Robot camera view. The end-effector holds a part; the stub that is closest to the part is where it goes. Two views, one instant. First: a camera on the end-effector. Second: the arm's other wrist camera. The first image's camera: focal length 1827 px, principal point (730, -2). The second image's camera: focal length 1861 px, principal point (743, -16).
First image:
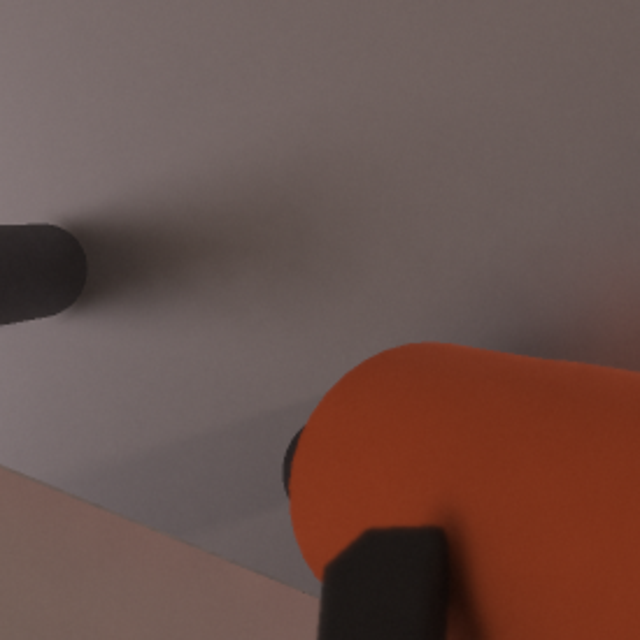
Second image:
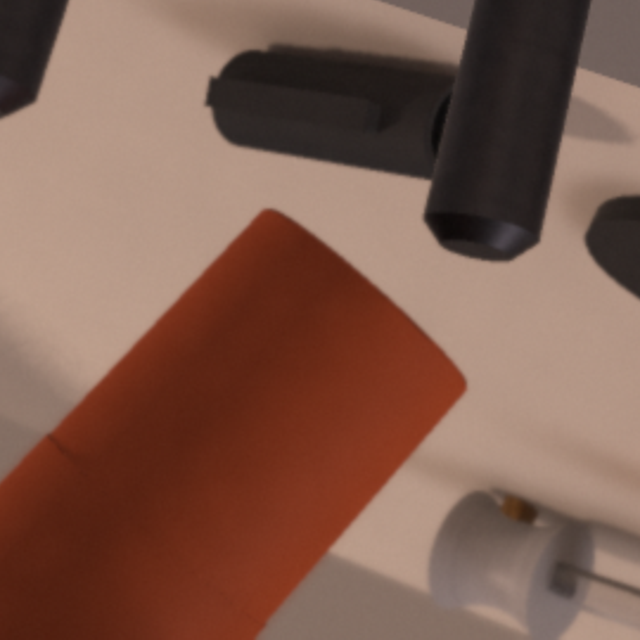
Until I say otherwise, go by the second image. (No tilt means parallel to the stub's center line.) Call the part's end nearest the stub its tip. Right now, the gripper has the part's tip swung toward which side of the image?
Right
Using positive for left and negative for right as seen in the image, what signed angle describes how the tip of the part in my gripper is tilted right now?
-29°
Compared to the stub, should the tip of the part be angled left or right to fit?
Left.
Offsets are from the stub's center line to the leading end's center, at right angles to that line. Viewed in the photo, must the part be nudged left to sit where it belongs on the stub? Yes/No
No
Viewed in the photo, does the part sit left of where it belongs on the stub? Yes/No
Yes
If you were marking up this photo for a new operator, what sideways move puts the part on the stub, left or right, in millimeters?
Right, 6.4 mm
